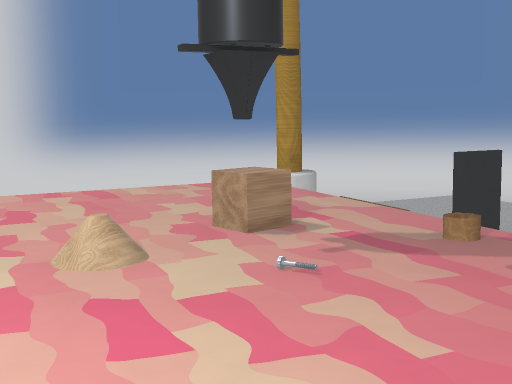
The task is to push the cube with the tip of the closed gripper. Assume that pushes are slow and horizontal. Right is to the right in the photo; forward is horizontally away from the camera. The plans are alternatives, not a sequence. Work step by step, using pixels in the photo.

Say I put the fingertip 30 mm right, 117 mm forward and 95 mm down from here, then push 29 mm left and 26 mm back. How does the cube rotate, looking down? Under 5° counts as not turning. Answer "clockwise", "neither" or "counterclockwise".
Center of mass: (251, 198)
Path: (272, 202) to (246, 206)
Looking along the push, its line passes 30 mm right of the center of mass.
Pushing on the right turns it counterclockwise.
Answer: counterclockwise

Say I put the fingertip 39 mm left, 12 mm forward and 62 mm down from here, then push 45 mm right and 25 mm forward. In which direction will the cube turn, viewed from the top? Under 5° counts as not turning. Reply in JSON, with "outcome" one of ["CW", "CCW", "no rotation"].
Center of mass: (251, 198)
Path: (203, 185) to (250, 181)
Looking along the push, its line passes 17 mm right of the center of mass.
Pushing on the right turns it counterclockwise.
Answer: {"outcome": "CCW"}
